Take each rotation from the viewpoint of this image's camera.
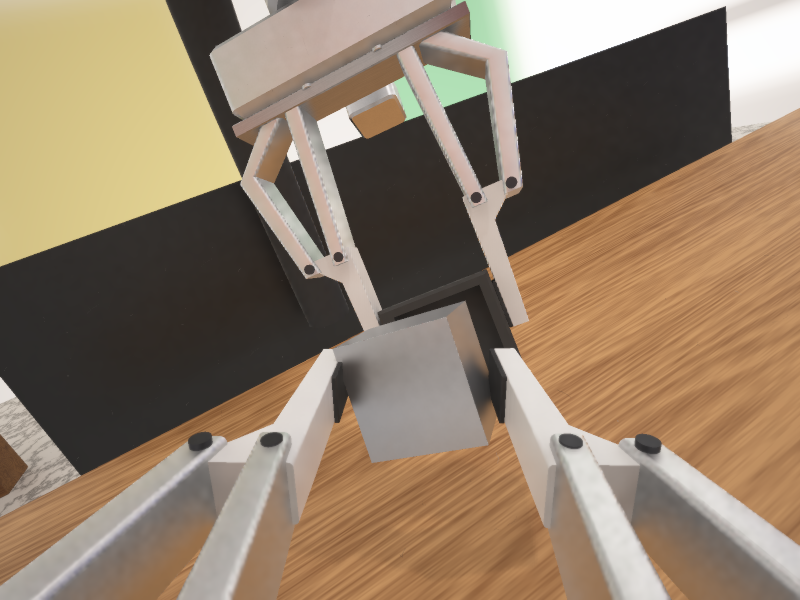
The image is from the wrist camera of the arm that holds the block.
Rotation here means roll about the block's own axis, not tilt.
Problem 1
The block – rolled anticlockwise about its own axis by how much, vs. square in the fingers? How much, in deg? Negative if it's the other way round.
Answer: 19
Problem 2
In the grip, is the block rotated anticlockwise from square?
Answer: Yes
